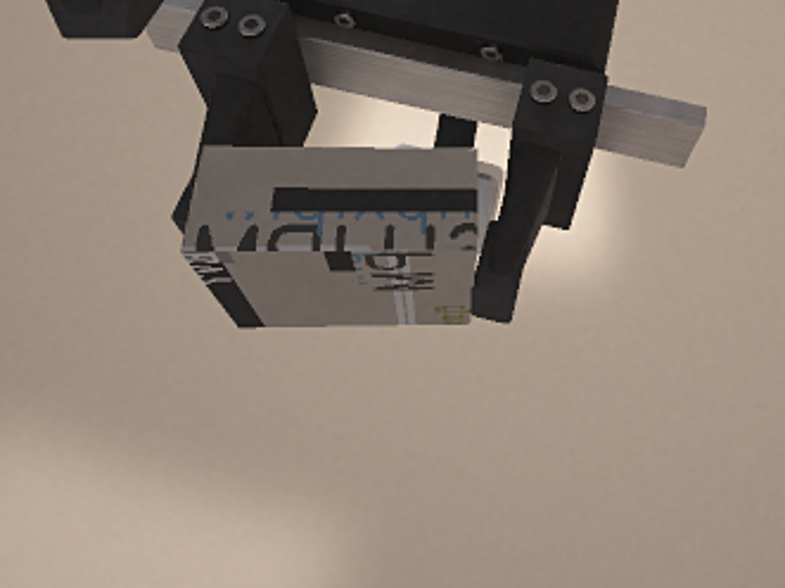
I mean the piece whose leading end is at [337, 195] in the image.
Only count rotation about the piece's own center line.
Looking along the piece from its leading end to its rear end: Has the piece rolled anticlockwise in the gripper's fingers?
Yes
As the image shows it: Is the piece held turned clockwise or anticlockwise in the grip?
Anticlockwise
